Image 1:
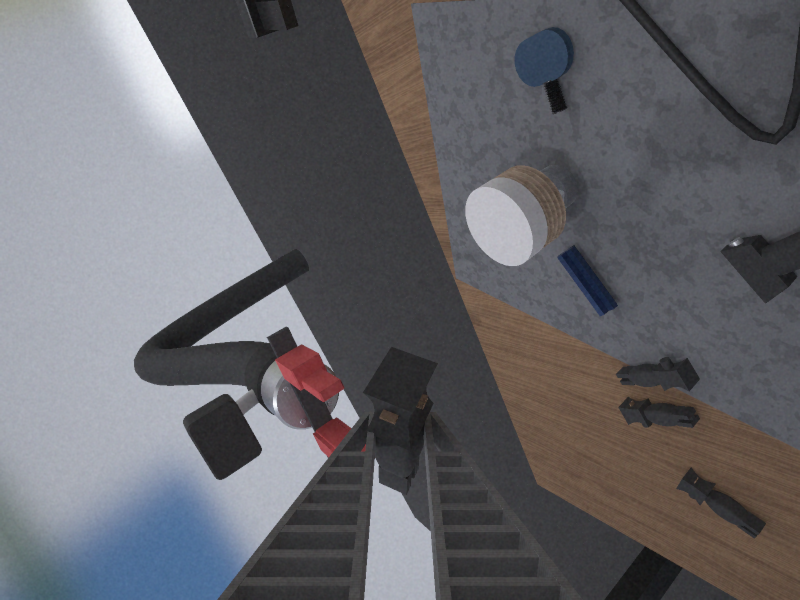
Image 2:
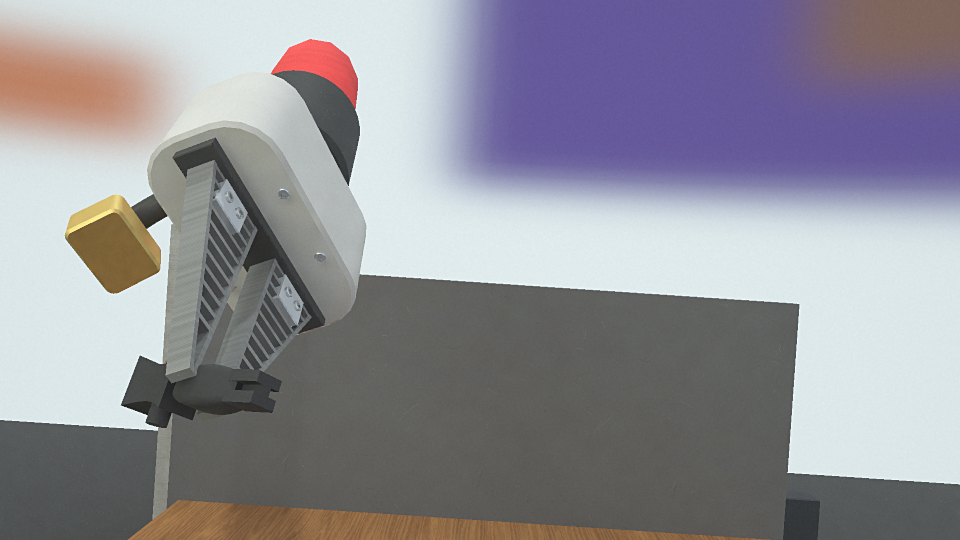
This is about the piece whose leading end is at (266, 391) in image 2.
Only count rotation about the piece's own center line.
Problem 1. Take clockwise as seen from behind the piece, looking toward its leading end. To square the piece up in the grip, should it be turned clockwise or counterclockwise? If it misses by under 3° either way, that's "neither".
Counterclockwise

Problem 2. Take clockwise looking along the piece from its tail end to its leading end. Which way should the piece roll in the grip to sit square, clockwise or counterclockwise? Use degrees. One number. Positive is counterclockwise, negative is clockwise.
25

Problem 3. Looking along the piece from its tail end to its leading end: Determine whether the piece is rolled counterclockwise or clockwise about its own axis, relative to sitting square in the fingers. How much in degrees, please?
25° clockwise

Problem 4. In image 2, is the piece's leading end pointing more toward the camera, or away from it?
Toward

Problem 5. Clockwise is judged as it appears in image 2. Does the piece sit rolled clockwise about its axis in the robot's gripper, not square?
No
